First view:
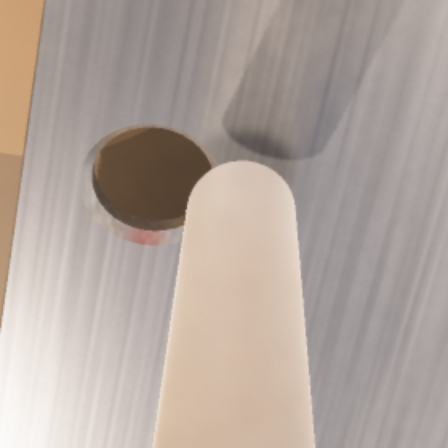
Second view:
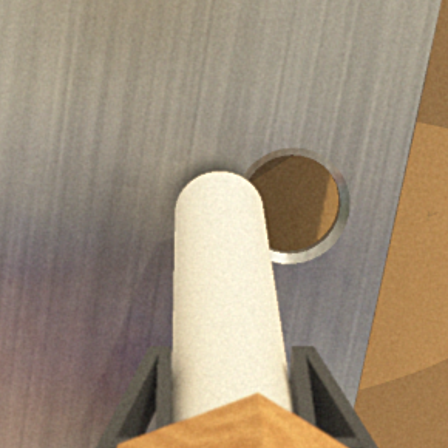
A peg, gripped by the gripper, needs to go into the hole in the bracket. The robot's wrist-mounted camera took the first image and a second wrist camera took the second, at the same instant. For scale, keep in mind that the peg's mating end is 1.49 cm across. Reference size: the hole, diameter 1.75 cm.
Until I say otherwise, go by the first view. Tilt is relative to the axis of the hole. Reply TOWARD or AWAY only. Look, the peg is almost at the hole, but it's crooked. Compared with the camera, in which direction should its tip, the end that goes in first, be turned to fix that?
TOWARD
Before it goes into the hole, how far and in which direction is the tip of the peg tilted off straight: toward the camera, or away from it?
12° away from the camera
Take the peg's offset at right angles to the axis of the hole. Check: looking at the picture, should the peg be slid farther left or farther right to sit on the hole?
Farther left
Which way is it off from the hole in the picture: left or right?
Right
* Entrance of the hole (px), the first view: (151, 186)
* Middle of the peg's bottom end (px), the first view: (241, 212)
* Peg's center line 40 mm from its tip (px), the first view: (235, 391)
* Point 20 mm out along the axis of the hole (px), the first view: (129, 284)
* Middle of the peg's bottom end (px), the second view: (219, 213)
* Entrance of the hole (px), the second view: (291, 206)
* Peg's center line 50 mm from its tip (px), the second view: (228, 361)
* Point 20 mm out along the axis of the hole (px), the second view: (308, 229)
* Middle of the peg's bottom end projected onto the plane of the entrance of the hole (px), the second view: (217, 207)
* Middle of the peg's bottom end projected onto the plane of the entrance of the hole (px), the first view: (243, 189)
